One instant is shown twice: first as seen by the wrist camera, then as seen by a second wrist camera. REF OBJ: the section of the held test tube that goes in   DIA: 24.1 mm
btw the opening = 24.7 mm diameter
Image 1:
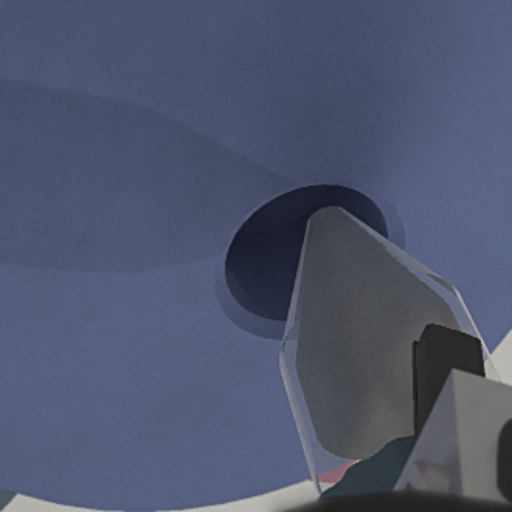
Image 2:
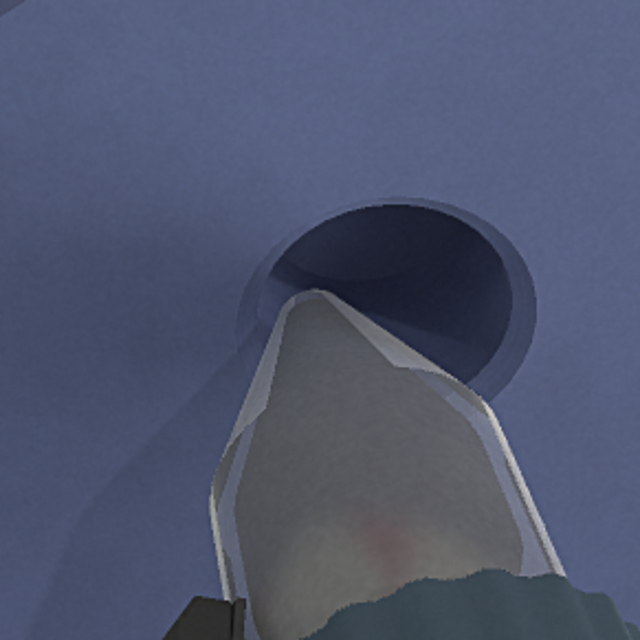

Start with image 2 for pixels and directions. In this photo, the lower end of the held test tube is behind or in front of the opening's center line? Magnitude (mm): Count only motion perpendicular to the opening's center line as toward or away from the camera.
3.1 mm in front
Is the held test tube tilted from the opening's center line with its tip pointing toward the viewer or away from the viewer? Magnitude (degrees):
3° toward
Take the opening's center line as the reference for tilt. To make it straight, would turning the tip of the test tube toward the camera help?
No
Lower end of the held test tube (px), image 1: [328, 222]
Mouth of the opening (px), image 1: [312, 263]
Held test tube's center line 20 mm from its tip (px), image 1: [370, 330]
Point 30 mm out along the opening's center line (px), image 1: [387, 416]
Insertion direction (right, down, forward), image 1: [-0.36, -0.51, 0.78]
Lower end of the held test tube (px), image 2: [310, 315]
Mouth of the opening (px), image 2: [388, 326]
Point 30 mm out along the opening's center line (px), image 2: [433, 567]
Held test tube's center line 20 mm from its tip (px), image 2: [356, 469]
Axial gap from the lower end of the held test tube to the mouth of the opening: 0.5 mm
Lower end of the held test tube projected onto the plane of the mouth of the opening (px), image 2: [310, 312]
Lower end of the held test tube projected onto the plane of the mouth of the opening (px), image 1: [326, 219]
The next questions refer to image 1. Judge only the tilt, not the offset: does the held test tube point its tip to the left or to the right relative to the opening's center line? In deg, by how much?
5° right
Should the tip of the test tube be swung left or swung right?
It should be swung left.
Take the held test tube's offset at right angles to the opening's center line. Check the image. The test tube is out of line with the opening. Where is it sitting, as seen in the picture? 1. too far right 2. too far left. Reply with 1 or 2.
1
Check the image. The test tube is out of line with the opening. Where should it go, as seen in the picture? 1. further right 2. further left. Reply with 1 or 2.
2
